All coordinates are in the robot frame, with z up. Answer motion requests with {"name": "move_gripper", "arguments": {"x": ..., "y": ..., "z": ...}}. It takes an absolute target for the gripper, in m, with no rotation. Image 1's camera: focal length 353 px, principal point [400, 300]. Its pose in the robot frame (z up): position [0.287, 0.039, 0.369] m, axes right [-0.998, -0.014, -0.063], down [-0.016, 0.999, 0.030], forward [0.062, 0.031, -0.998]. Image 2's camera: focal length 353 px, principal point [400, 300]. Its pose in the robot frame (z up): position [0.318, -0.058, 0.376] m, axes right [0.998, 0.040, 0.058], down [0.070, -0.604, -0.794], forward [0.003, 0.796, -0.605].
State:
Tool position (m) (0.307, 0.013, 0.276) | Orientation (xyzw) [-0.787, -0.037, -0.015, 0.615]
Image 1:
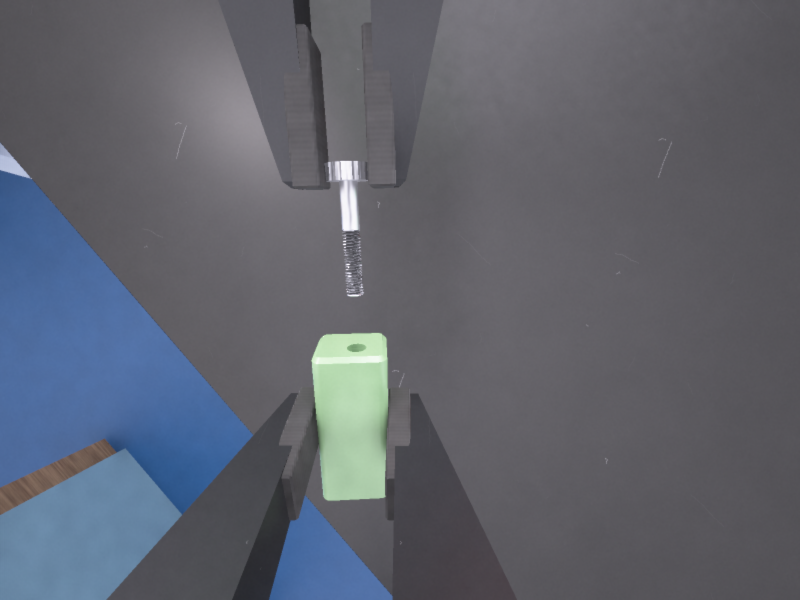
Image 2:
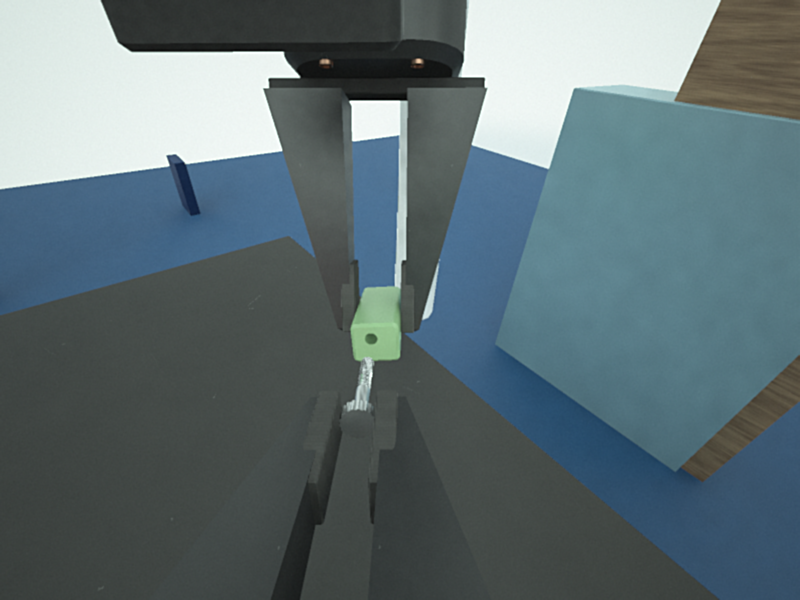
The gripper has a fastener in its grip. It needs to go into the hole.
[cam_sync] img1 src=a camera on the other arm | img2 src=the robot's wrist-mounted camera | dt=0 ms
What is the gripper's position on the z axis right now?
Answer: 0.276 m

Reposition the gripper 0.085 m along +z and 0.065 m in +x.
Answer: {"name": "move_gripper", "arguments": {"x": 0.372, "y": 0.013, "z": 0.361}}

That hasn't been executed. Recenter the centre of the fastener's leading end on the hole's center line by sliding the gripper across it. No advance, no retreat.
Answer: {"name": "move_gripper", "arguments": {"x": 0.307, "y": 0.014, "z": 0.278}}
